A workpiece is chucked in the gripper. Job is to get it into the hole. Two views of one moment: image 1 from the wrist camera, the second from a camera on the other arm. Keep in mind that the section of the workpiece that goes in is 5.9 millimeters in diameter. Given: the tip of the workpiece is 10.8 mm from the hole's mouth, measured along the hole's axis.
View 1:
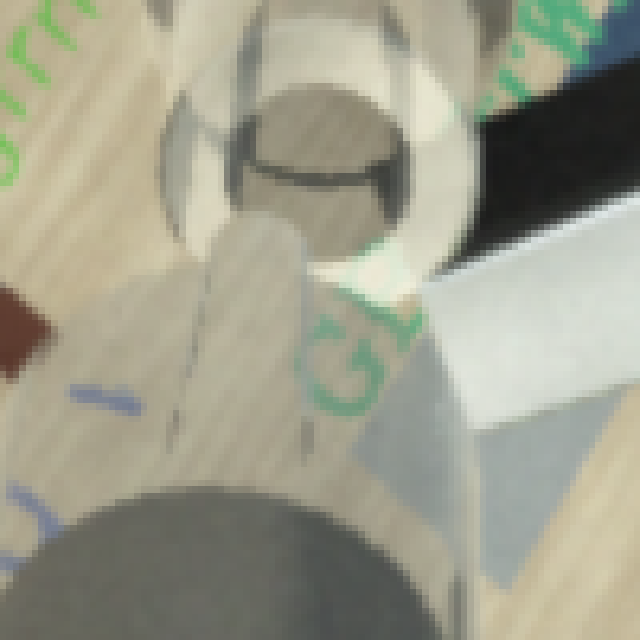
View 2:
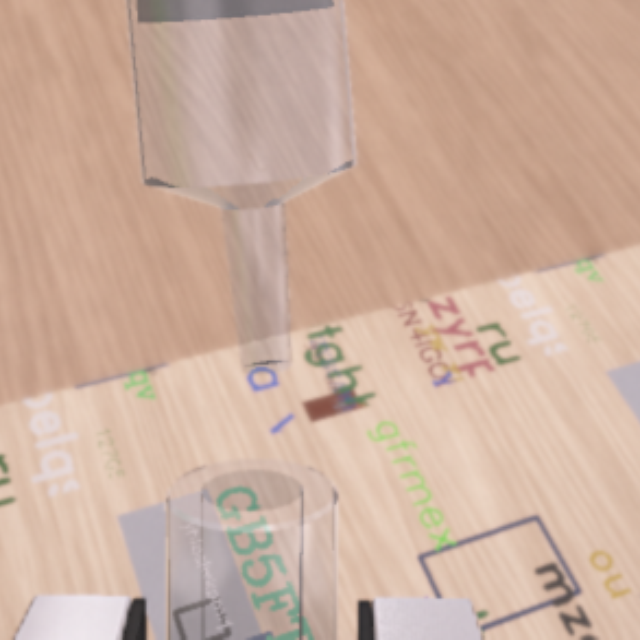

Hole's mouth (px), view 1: x=319, y=174
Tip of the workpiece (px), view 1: x=258, y=258
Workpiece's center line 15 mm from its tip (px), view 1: x=240, y=437
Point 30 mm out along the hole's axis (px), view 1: x=304, y=460
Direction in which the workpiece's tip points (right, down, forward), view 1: [0.04, -0.26, 0.96]
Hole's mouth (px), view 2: x=252, y=489
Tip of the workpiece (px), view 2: x=266, y=367
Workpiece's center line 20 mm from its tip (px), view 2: x=248, y=153
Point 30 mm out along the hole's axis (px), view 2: x=251, y=165
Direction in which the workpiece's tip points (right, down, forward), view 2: [0.08, 1.00, 0.04]
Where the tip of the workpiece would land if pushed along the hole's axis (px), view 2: x=266, y=479
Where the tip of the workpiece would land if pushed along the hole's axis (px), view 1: x=266, y=168
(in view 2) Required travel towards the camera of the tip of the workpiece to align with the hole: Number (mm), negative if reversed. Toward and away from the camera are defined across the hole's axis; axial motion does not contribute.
2
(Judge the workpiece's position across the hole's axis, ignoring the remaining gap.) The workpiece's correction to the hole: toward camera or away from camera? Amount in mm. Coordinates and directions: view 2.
Toward camera, 2 mm.
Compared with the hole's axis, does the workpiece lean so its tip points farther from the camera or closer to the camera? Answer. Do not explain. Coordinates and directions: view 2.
Closer
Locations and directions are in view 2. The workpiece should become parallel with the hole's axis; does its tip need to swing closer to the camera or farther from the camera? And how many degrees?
3° farther
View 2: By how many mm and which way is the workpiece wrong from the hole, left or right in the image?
1 mm right
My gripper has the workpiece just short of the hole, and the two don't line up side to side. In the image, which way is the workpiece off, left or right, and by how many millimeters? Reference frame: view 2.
Right, 1 mm
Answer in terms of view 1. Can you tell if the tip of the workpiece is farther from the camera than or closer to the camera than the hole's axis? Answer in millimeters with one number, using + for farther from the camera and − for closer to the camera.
0
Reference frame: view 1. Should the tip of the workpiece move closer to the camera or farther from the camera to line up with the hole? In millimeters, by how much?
0 mm
